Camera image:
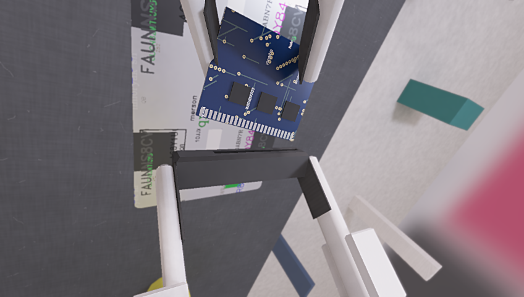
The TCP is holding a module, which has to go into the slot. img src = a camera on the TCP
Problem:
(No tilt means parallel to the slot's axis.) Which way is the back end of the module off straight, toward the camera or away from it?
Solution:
Away from the camera, by 6°.
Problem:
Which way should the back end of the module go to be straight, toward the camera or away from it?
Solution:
Toward the camera, by 6°.
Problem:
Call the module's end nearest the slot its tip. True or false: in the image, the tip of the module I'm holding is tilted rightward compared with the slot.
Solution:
False
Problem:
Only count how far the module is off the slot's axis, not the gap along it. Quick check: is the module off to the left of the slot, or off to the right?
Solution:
It's off to the left.
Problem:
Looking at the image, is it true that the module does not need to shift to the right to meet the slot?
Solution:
No
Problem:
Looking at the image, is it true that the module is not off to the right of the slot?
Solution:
Yes
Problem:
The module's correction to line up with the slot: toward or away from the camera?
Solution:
Away
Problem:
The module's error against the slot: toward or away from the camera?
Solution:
Toward
